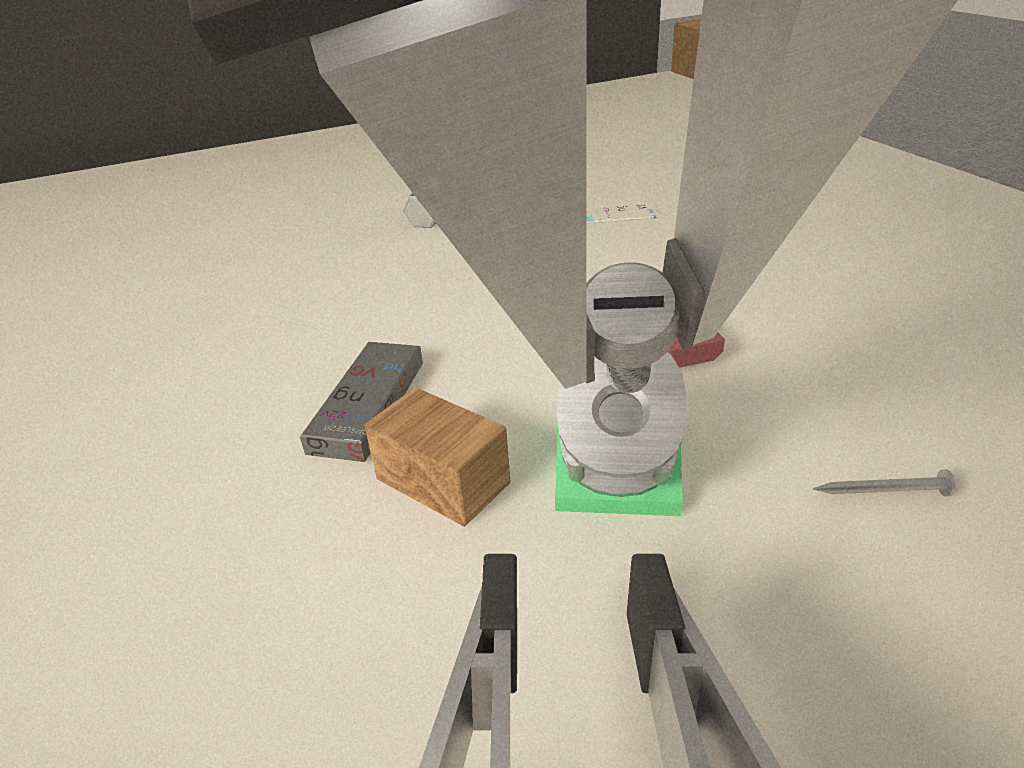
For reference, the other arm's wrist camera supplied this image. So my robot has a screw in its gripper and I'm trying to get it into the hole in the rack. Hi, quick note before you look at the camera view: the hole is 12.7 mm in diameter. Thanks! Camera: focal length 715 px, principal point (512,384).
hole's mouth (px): (620,409)
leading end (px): (628,374)
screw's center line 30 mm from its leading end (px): (628,322)
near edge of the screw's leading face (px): (626,393)
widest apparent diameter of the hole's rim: 45 px
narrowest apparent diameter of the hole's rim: 41 px
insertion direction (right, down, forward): [0.10, 0.41, 0.91]
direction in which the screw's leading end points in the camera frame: [0.15, 0.39, 0.91]
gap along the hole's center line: 13 mm
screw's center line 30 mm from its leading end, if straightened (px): (634,320)
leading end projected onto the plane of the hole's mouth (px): (626,393)

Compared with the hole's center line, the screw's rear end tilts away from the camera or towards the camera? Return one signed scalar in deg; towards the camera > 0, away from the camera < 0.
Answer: +1.2

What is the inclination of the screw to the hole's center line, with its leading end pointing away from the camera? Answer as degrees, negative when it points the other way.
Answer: +1.2

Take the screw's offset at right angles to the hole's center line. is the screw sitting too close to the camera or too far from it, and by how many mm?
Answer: too far from the camera, 5 mm

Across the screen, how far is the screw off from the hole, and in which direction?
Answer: 1 mm to the right

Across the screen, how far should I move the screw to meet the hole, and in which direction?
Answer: 1 mm to the left

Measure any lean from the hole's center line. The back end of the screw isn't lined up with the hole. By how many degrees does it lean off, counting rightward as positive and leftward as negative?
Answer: -2.3°
